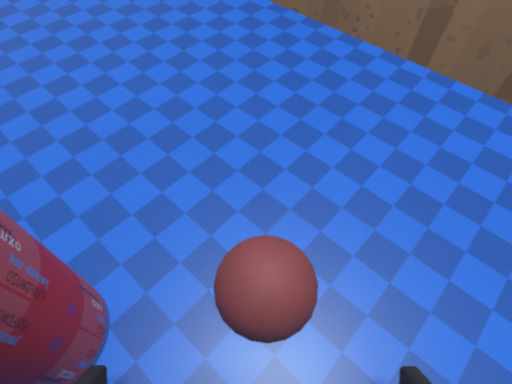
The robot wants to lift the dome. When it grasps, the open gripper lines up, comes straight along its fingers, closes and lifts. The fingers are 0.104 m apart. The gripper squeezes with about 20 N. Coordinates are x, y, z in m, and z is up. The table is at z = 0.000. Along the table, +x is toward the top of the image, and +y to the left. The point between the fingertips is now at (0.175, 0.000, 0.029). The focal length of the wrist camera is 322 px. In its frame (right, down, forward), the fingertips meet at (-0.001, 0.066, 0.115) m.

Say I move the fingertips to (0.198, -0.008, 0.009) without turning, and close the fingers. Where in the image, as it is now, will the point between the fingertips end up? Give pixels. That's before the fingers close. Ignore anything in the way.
(272, 322)

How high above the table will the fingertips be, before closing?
0.009 m

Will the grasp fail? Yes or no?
Yes
